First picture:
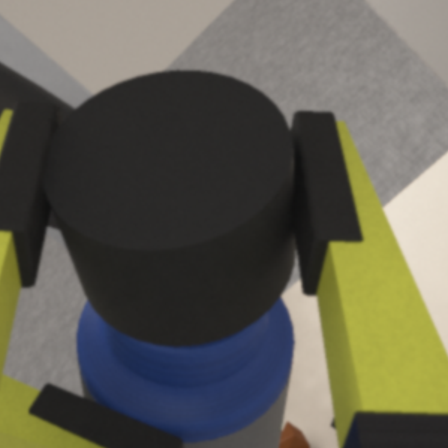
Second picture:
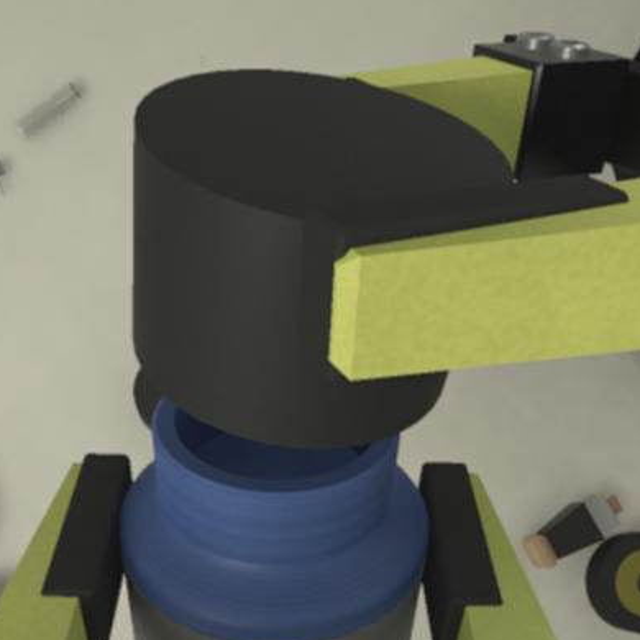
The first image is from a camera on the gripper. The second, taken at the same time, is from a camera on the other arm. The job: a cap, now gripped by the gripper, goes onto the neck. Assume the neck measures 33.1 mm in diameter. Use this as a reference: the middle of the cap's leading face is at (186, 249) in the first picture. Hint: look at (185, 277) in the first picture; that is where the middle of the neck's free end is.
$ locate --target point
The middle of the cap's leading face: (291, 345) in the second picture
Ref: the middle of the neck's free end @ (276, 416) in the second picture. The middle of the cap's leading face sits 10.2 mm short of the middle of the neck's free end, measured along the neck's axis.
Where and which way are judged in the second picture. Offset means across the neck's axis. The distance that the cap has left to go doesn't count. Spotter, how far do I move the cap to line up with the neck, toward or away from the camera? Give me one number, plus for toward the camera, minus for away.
+1 mm

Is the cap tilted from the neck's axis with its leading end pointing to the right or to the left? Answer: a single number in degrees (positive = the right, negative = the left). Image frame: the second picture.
-7

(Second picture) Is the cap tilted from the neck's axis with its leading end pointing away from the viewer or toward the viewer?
away

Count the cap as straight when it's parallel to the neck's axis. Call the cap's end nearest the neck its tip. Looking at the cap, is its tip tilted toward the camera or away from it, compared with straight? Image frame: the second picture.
away

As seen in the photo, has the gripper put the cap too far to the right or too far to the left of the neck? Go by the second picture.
It has put it too far to the right.

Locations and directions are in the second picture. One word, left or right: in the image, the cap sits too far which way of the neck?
right
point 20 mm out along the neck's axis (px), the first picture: (185, 203)
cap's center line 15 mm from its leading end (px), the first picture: (175, 195)
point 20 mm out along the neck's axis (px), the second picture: (279, 274)
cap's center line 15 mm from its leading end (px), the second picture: (310, 235)
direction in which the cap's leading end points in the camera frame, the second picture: [-0.14, 0.71, 0.69]
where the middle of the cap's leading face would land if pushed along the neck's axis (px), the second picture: (289, 412)
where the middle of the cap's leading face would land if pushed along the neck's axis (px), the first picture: (186, 285)

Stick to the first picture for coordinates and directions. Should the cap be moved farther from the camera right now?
Yes

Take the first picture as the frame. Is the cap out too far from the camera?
No
